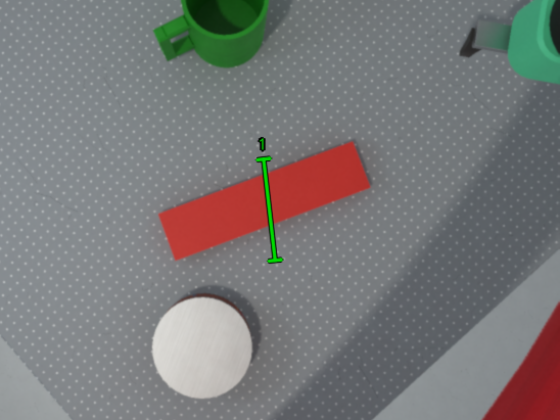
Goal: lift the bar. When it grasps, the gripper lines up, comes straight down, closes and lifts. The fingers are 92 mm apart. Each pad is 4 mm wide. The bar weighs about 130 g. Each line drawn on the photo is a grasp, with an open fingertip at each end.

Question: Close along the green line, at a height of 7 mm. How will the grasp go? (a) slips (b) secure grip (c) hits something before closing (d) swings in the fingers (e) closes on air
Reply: b
